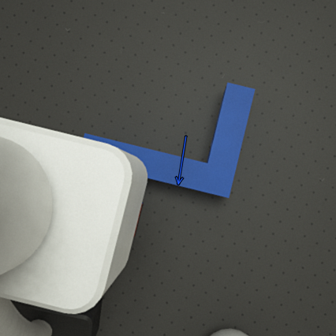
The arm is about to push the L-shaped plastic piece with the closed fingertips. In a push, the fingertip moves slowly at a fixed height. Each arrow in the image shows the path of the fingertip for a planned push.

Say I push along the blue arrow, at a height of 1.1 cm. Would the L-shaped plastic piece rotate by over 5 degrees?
No.
